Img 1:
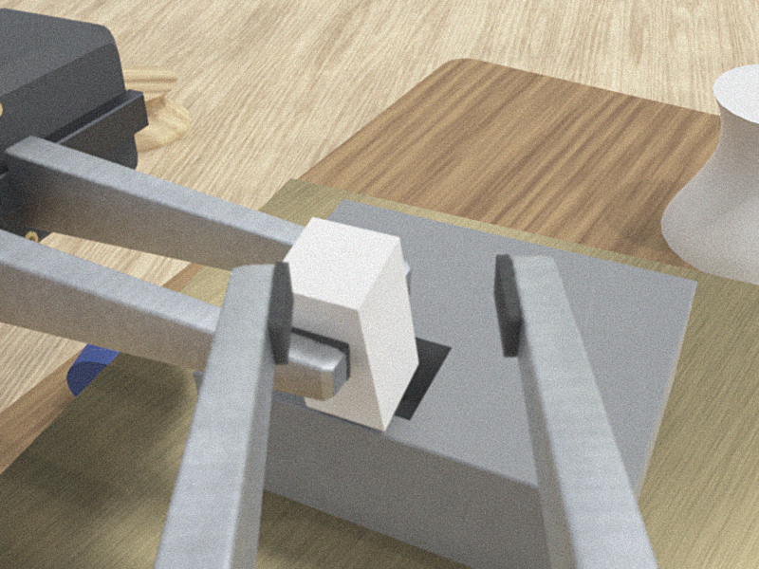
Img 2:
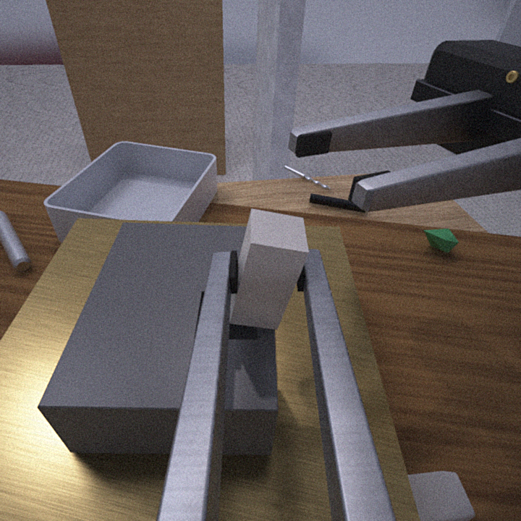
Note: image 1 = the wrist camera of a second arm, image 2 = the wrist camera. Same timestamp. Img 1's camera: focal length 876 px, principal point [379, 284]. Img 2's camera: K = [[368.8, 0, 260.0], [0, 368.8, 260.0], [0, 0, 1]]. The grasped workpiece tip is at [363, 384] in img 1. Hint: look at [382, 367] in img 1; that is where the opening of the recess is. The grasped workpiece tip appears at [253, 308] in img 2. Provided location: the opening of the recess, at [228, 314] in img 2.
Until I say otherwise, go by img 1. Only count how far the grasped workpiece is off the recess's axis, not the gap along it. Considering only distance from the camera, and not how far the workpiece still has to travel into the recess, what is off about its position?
It is too close to the camera
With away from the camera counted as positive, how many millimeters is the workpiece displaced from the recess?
-9 mm
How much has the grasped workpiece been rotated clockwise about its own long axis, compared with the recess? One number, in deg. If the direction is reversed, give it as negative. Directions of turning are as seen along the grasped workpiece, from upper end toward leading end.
0
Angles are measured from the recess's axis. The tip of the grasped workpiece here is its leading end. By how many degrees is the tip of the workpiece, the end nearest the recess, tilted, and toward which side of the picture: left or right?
5° to the right
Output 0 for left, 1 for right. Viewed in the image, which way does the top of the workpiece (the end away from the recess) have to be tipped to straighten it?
1
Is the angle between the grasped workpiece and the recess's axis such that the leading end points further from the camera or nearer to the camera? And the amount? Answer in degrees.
Further, 9 degrees
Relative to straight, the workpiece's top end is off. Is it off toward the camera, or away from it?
toward
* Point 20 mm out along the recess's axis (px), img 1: [378, 300]
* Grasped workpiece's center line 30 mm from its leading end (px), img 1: [341, 294]
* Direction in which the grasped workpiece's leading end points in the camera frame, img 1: [0.12, 0.66, 0.74]
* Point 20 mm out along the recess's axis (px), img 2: [228, 277]
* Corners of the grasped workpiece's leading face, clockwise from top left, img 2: [231, 287], [275, 294], [277, 329], [229, 323]
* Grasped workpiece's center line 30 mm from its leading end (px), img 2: [272, 250]
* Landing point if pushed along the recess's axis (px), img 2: [253, 314]
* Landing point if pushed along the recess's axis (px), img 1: [364, 396]
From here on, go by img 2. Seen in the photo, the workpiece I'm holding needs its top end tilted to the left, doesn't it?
Yes
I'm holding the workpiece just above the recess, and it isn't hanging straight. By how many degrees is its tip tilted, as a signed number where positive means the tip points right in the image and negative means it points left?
-10°
